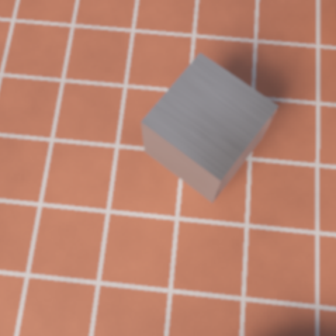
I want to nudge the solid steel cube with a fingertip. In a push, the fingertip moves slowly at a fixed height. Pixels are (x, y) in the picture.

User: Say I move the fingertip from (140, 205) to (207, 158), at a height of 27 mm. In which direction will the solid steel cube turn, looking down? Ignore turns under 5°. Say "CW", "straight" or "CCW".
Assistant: CCW
